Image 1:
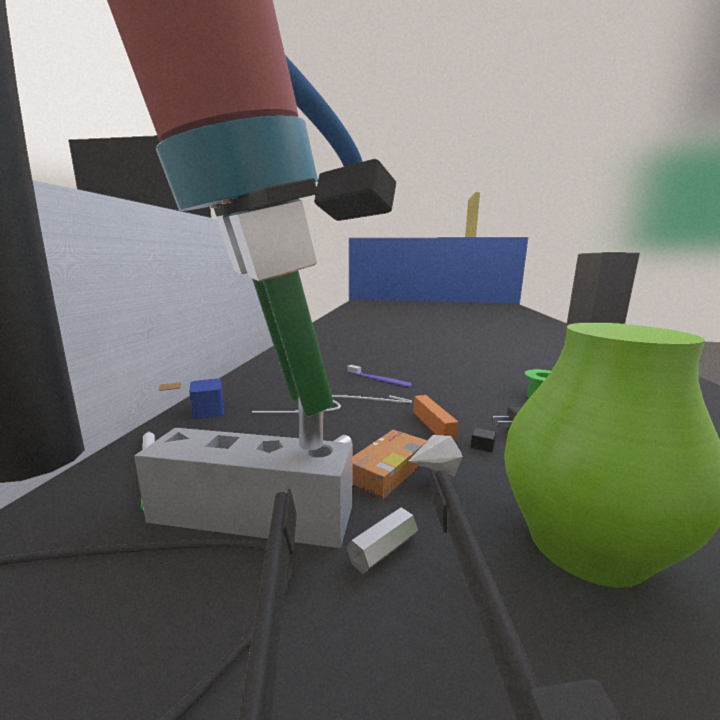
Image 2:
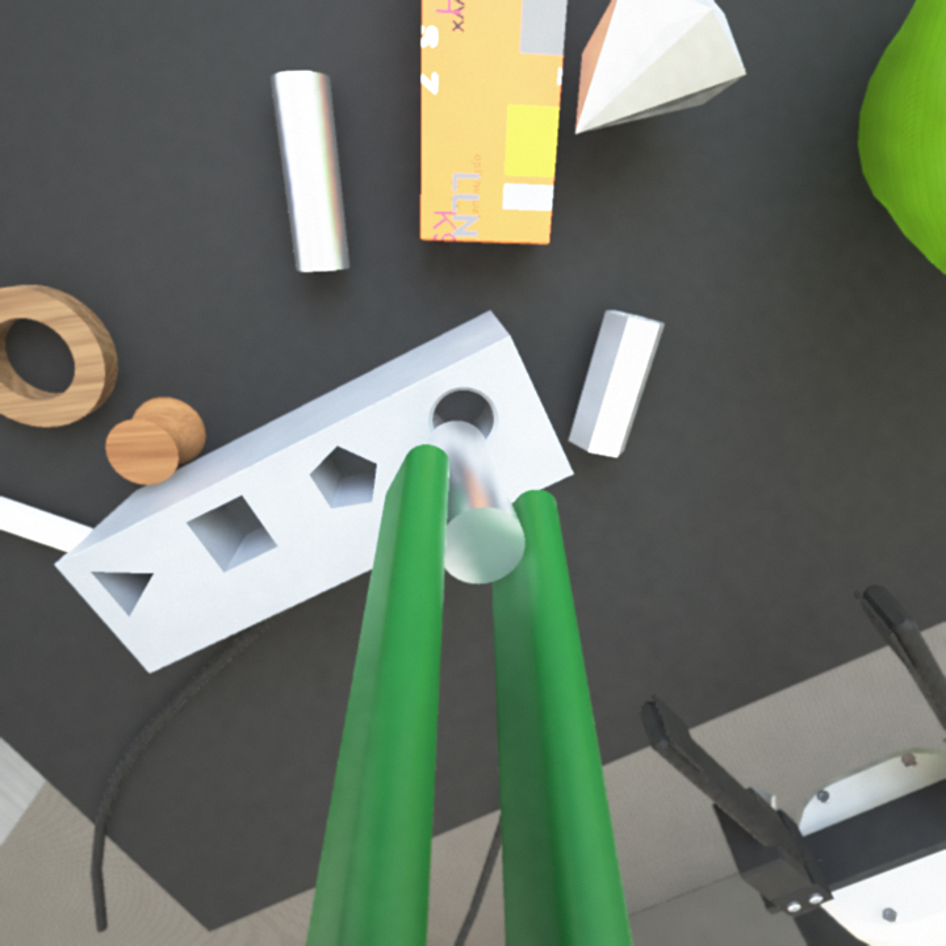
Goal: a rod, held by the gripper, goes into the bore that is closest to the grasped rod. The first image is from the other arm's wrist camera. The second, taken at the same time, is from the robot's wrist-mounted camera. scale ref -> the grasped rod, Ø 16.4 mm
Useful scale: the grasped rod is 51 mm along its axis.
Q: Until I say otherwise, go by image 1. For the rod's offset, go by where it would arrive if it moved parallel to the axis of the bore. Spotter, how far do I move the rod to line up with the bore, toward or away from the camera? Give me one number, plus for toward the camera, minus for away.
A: -3 mm
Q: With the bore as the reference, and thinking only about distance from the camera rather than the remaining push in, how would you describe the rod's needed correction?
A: Further from the camera
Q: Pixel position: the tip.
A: (311, 443)
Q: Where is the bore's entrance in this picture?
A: (319, 450)
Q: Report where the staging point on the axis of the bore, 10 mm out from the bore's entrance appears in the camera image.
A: (319, 437)
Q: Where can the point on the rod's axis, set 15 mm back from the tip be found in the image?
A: (311, 424)
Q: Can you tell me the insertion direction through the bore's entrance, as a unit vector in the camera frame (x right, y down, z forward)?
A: [-0.01, 0.96, 0.27]
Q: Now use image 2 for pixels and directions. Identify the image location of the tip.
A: (455, 450)
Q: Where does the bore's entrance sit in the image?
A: (463, 421)
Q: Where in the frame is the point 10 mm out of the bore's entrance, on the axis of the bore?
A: (465, 432)
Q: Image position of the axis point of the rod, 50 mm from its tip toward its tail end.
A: (481, 543)
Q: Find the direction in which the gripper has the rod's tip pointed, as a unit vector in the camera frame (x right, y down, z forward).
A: [-0.12, -0.39, 0.91]
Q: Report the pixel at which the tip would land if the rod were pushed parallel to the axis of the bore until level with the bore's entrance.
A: (454, 441)
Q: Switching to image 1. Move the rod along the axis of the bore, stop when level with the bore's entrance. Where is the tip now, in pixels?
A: (311, 452)
